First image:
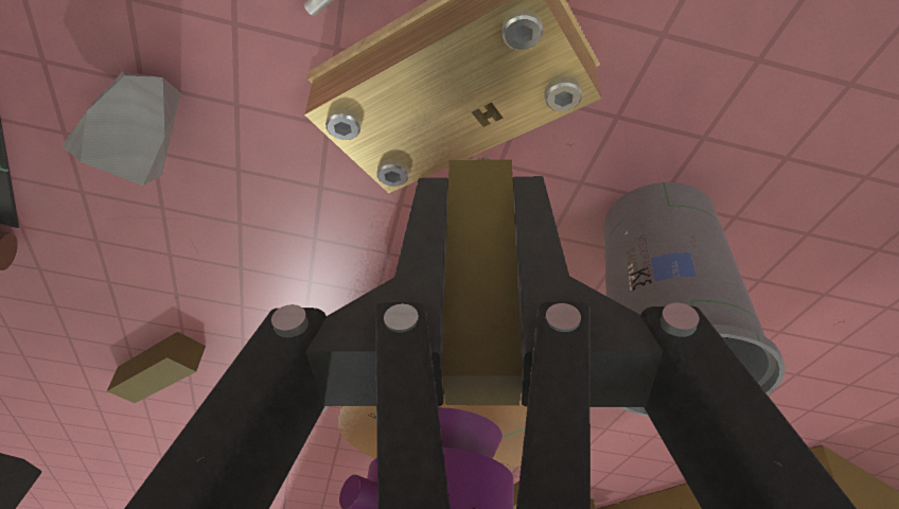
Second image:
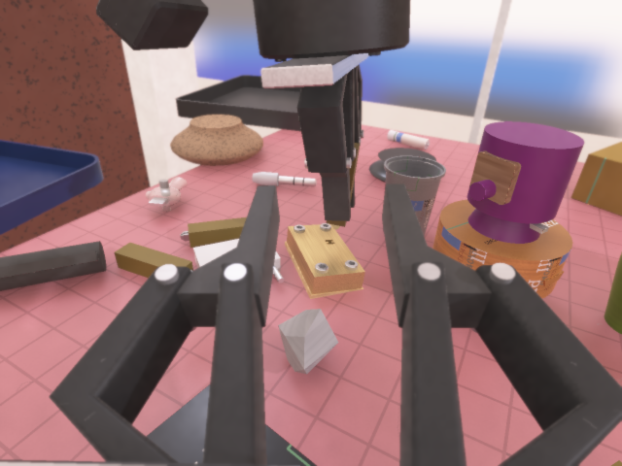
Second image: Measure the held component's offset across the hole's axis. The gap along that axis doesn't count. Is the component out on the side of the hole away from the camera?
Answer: No

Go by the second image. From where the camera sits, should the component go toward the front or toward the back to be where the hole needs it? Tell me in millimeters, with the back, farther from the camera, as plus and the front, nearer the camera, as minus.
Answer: +1.7 mm

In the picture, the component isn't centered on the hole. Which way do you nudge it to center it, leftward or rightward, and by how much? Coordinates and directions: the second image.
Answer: Leftward, 2.3 mm

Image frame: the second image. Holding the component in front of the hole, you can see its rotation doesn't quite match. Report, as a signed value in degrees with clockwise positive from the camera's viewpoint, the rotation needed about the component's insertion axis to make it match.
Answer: -30.6 degrees

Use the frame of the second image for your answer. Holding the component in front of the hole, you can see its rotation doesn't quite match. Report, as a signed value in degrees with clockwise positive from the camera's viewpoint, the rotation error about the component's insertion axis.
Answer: +30.6 degrees

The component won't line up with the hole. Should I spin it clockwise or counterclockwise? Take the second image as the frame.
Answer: Spin it 30.6° counterclockwise.
